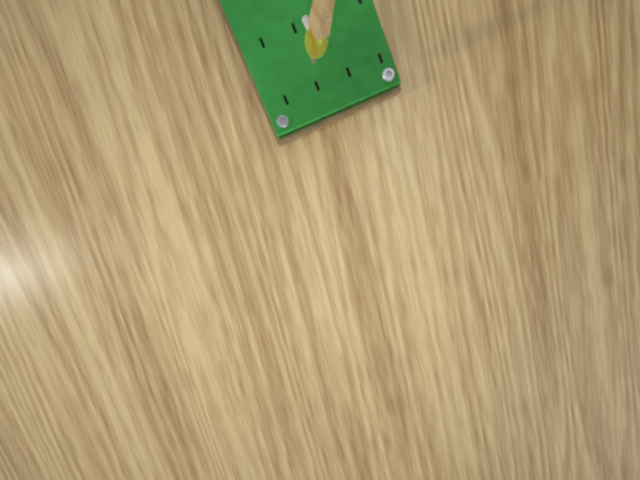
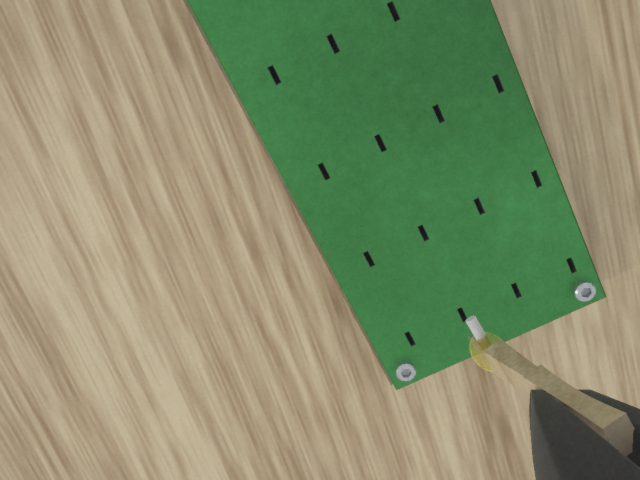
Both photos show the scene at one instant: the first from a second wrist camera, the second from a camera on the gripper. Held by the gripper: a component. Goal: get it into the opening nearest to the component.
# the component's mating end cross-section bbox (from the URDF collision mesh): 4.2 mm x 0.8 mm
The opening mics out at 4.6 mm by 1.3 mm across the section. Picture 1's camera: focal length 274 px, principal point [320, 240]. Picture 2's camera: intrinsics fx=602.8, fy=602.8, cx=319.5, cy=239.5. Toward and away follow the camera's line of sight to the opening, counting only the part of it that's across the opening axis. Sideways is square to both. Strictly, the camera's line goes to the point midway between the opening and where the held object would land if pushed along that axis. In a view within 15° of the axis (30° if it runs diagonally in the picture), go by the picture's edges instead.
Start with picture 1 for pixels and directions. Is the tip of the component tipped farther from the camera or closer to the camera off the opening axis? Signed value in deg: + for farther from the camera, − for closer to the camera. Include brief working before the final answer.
Tip at [312, 60]
20 mm back along its center line: [320, 20]
If it were straight, that would be at [312, 32]
The difference has a component of 13.2 px farther from the camera
At about 3.09 px/mm, that's 13.2 / 3.09 = 4.3 mm
Its back end leans asin(4.3 / 20) = 12° that way, so its tip points closer to the camera
Final answer: -12
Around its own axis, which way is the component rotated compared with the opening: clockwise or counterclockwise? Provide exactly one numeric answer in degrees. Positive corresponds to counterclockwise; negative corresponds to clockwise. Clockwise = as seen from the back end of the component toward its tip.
3
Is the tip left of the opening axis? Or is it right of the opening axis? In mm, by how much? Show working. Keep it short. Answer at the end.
Tip at [312, 60], opening at [317, 86]
Gap along the axis ≈ 20.5 mm
Pushed straight in, it lands at [312, 81]
Its miss has a component of 4.7 px left
Scale that way ≈ 1.99 px/mm
Offset = 4.7 / 1.99 = 2.4 mm
Final answer: 2.4 mm left
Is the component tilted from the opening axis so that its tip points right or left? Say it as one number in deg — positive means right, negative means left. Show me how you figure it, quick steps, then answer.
Tip at [312, 60]
20 mm back along its center line: [320, 20]
If it were straight, that would be at [312, 32]
The difference has a component of 8.0 px right
At about 2.81 px/mm, that's 8.0 / 2.81 = 2.8 mm
Its back end leans asin(2.8 / 20) = 8° that way, so its tip points left
Final answer: -8
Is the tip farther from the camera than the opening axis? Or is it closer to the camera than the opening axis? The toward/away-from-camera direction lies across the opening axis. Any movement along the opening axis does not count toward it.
farther
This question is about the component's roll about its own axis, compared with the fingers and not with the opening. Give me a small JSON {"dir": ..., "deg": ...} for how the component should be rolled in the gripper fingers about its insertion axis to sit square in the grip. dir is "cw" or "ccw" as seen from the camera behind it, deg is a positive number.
{"dir": "cw", "deg": 31}
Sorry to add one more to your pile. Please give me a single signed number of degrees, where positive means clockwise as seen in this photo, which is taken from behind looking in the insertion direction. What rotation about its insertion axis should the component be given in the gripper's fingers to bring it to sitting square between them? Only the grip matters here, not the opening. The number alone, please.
31
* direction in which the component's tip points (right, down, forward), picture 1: [-0.17, 0.07, 0.98]
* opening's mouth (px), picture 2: [462, 315]
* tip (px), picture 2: [472, 340]
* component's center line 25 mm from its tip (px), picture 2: [516, 368]
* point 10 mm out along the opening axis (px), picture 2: [471, 330]
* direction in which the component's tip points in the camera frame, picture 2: [-0.14, -0.08, 0.99]
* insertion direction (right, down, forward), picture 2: [-0.01, -0.31, 0.95]
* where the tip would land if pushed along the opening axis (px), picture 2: [454, 308]
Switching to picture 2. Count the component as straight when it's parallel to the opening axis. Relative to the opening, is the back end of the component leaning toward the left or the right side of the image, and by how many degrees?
Toward the right side, 13 degrees
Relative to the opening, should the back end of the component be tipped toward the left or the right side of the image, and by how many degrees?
Toward the left side, 13 degrees
